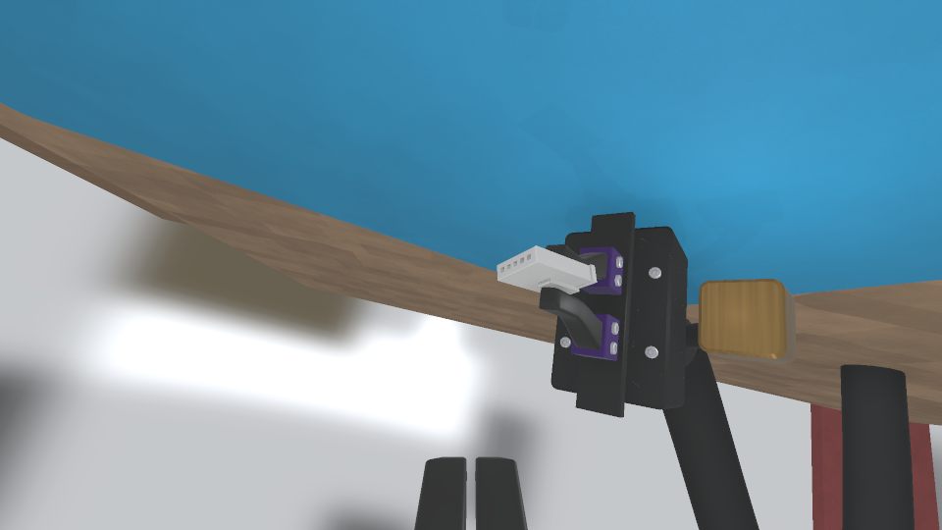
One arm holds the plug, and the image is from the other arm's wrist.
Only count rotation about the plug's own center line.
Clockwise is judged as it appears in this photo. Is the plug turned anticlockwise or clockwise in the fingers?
anticlockwise
